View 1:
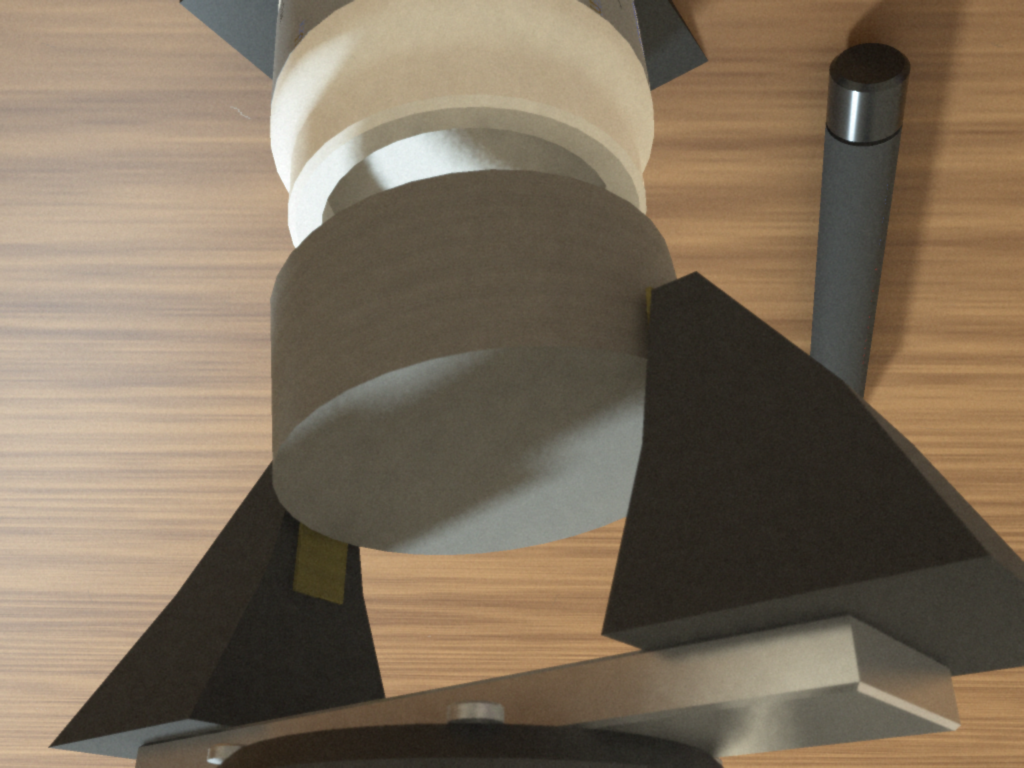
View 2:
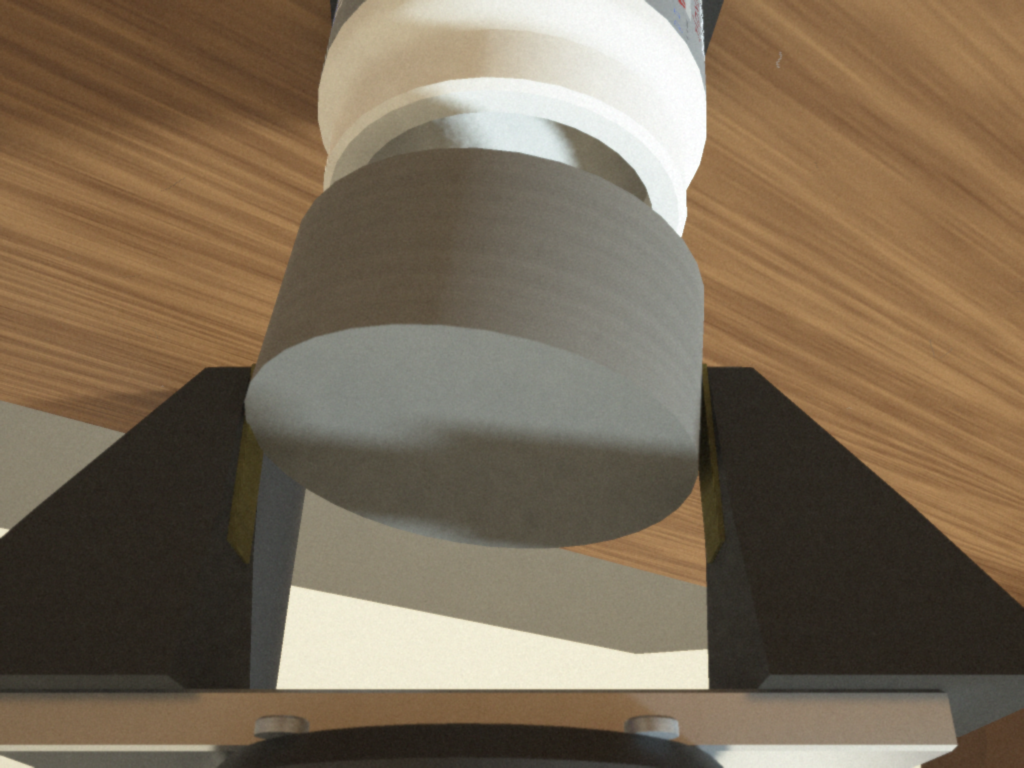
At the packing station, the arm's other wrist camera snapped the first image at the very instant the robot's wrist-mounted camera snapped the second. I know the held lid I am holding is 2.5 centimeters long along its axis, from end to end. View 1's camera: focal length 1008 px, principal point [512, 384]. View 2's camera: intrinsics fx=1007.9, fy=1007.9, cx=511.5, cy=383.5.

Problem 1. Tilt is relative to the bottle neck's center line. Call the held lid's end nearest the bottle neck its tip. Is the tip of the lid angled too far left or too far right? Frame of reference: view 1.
Too far left

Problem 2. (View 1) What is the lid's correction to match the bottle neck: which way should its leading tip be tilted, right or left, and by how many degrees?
Right, 4 degrees

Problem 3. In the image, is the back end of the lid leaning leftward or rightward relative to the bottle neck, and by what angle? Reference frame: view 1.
Rightward, 4°
